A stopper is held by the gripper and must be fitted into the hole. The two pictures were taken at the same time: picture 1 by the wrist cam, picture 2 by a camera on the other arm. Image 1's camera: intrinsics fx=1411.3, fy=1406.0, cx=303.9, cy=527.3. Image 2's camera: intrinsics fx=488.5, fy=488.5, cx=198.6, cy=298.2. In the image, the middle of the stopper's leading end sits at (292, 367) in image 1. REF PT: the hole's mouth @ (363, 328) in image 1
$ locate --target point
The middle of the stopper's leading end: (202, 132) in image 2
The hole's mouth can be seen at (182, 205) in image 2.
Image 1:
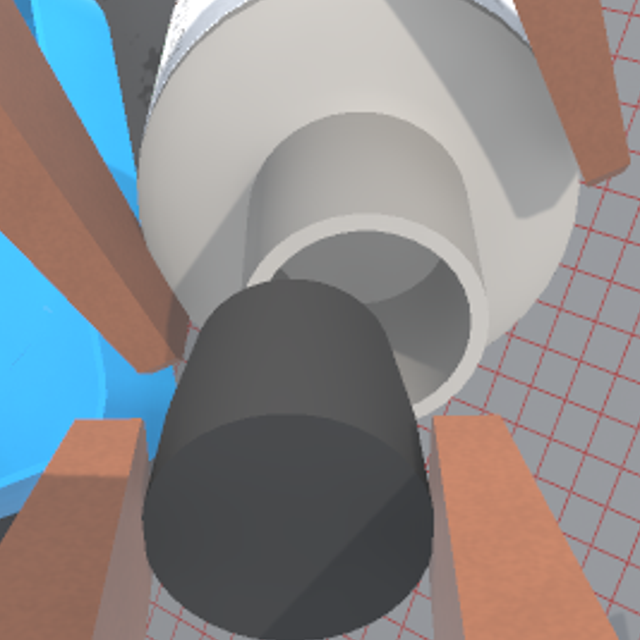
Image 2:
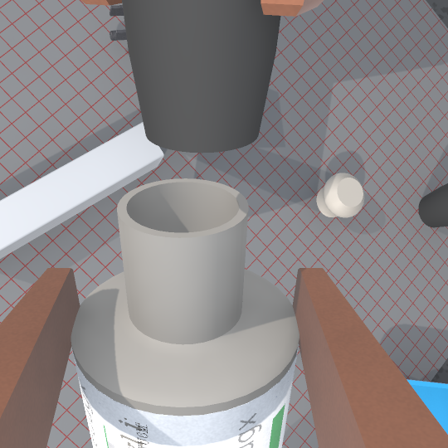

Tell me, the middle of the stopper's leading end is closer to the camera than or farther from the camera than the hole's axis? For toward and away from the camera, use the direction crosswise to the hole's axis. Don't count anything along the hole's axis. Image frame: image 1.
closer

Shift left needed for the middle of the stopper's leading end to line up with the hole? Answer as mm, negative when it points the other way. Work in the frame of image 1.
-8.4

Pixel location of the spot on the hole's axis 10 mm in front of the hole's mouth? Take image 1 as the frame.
(365, 371)

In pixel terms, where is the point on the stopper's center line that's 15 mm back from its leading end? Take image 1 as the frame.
(290, 445)

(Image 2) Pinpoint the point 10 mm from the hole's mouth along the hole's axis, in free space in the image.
(181, 164)

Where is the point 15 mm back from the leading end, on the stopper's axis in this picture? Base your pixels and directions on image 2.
(202, 47)

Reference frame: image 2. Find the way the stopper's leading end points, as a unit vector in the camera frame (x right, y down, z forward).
[0.00, 0.80, 0.60]

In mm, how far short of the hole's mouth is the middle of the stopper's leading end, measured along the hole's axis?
20.6 mm

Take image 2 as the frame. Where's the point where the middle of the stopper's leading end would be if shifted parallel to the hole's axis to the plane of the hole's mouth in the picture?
(202, 225)

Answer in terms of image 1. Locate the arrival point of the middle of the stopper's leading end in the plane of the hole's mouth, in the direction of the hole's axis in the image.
(295, 277)
